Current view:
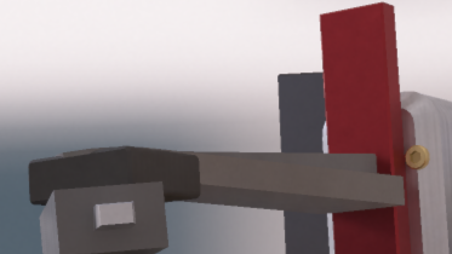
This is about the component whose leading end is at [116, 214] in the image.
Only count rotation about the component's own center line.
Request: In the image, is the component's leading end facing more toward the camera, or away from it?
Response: toward

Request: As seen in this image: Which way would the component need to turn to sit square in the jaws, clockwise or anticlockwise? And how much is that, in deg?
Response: clockwise, 3°
